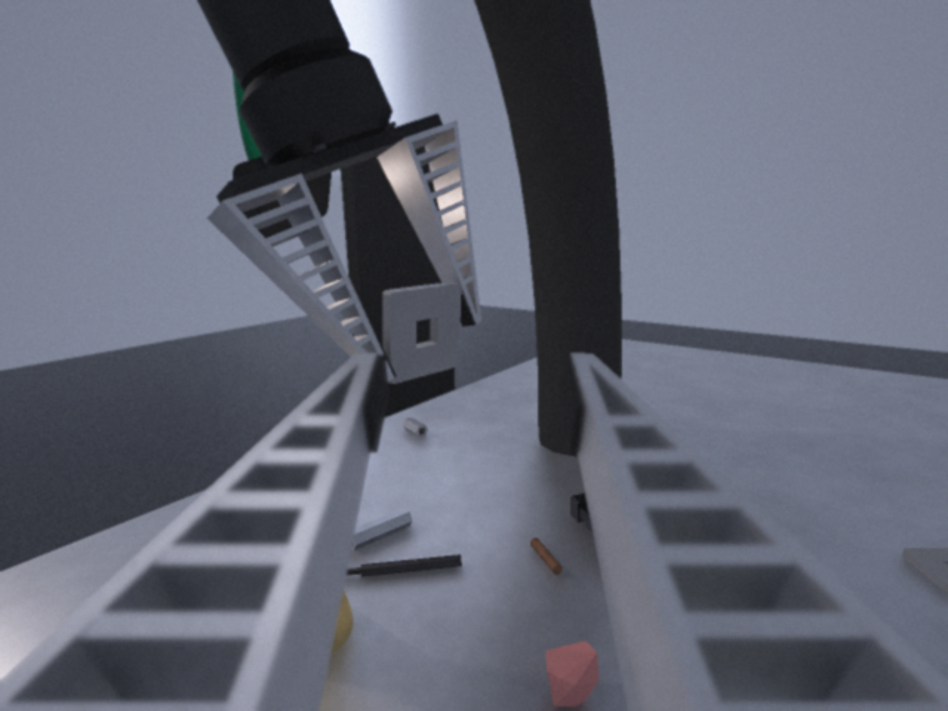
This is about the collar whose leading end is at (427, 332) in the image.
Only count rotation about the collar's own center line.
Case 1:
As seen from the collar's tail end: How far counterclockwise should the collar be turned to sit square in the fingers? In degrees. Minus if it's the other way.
-18
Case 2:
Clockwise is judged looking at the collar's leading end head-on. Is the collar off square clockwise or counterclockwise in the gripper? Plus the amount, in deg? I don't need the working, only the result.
18° clockwise
